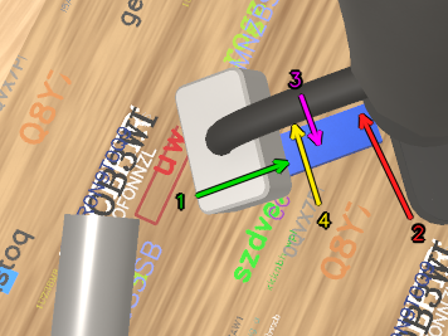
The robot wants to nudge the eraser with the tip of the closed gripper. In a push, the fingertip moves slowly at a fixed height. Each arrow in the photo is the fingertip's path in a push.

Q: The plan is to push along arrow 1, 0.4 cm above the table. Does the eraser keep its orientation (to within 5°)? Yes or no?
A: Yes
